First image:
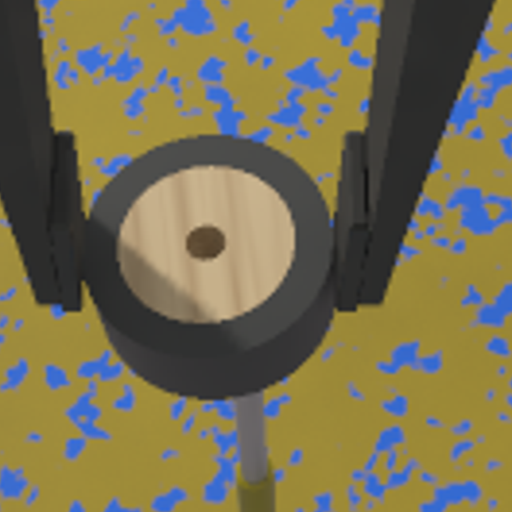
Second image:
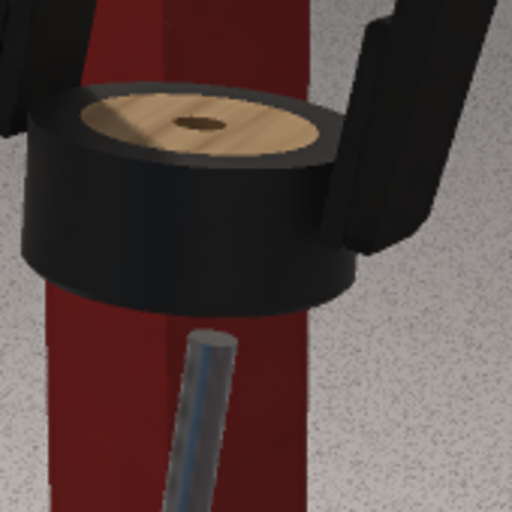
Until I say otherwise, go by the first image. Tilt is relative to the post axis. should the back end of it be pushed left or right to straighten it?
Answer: right
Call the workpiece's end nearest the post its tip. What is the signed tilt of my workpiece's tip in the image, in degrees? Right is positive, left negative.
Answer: 4°
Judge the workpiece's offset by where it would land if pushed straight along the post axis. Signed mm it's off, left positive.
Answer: 2.6 mm
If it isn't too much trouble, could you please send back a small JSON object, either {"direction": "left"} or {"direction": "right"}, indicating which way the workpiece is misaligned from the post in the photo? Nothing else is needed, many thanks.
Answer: {"direction": "left"}
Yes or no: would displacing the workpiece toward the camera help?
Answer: No
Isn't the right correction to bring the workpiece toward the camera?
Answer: No
